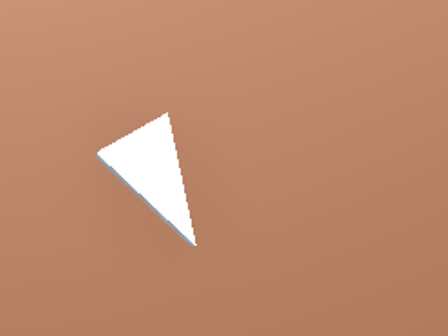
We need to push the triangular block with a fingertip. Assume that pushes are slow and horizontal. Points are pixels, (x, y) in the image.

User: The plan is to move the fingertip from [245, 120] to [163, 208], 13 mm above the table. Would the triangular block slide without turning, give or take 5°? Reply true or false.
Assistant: false
